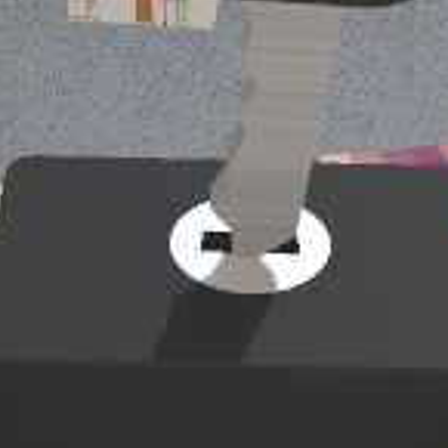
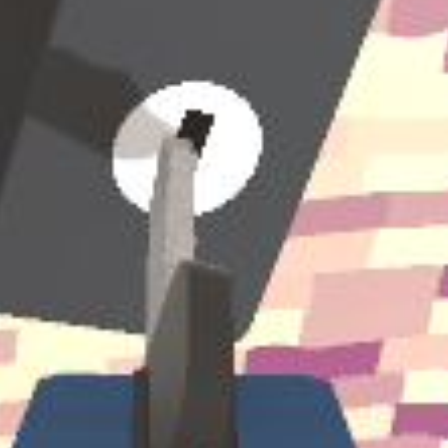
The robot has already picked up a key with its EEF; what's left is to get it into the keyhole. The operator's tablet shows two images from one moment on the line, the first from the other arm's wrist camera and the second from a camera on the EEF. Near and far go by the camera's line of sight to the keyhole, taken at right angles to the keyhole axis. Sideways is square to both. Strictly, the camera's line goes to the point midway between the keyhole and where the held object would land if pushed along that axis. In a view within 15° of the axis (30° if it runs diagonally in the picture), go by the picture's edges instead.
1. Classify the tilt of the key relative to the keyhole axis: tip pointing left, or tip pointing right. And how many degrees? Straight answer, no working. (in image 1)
Left, 5°
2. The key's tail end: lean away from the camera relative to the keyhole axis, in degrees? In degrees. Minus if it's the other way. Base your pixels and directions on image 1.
-13
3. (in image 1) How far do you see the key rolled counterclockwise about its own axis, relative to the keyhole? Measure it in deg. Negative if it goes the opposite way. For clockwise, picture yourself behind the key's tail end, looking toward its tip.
3
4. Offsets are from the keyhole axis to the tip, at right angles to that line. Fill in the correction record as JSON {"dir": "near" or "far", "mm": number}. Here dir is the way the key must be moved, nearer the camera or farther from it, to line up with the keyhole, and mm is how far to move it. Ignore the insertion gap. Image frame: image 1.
{"dir": "far", "mm": 1.6}
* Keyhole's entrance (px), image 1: [250, 242]
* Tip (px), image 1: [244, 245]
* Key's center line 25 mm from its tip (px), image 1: [284, 26]
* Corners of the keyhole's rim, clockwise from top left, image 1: [201, 231], [298, 233], [299, 254], [200, 252]
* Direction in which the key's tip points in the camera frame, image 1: [-0.12, 0.61, 0.78]
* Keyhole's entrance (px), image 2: [186, 151]
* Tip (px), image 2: [174, 148]
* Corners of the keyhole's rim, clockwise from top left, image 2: [186, 107], [216, 113], [187, 193], [157, 187]
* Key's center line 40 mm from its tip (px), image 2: [172, 433]
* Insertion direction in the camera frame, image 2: [-0.22, -0.56, 0.80]
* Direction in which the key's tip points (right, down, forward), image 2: [0.02, -0.59, 0.81]
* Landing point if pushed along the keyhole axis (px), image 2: [172, 143]
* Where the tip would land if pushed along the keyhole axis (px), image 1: [244, 254]
